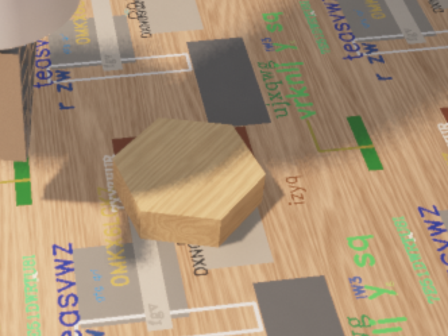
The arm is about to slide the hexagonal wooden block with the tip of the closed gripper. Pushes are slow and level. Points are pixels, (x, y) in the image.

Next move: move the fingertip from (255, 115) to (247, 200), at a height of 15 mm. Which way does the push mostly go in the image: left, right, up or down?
down

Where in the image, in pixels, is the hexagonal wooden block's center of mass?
(187, 180)

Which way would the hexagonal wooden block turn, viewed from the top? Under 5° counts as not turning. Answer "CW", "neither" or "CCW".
CW
